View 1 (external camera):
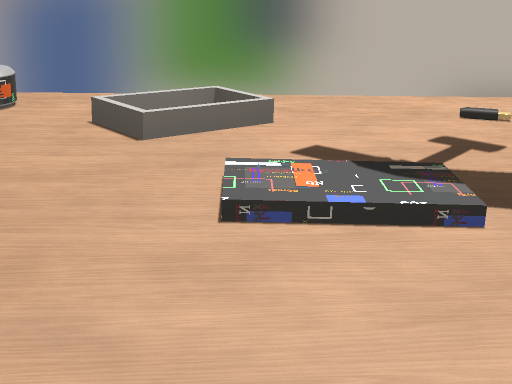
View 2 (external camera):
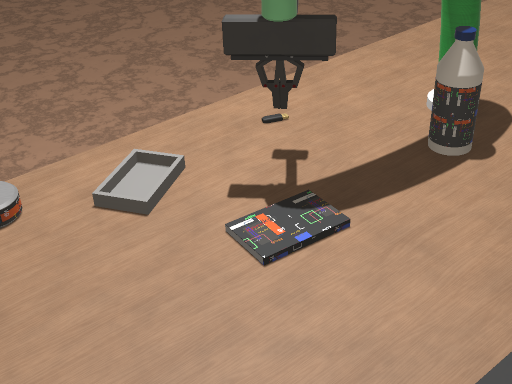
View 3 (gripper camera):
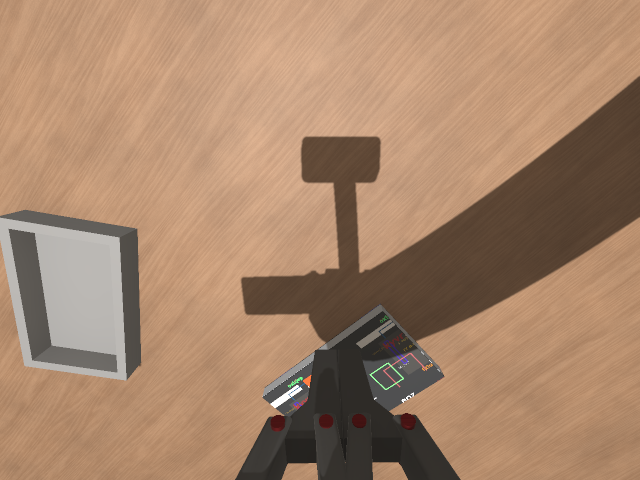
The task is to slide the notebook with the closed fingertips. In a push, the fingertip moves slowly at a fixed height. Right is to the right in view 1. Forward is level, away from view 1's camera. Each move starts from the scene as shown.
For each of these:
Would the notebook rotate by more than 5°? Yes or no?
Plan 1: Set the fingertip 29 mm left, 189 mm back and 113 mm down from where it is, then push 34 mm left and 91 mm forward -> Yes
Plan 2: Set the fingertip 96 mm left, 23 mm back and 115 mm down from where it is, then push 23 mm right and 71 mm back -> No
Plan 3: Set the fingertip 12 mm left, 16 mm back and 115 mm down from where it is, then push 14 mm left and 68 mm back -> Yes
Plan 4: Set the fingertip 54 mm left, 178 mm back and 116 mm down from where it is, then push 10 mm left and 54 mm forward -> No
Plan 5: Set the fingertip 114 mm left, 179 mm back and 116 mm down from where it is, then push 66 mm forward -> Yes
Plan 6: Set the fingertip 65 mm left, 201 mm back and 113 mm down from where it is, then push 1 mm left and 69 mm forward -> No
